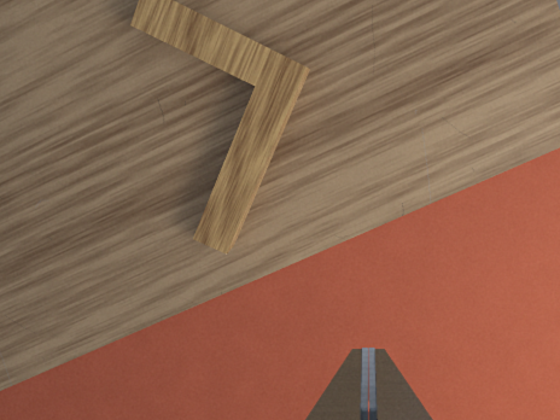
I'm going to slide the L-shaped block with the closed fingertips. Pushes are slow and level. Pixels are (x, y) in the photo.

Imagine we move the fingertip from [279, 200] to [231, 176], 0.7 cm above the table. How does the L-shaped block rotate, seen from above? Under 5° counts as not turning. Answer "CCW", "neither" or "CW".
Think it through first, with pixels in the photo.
In the photo, it goes mostly left.
The center of mass is at [234, 113].
The push's line passes below the center of mass.
Pushing left, below the center of mass, turns it clockwise.
Answer: CW
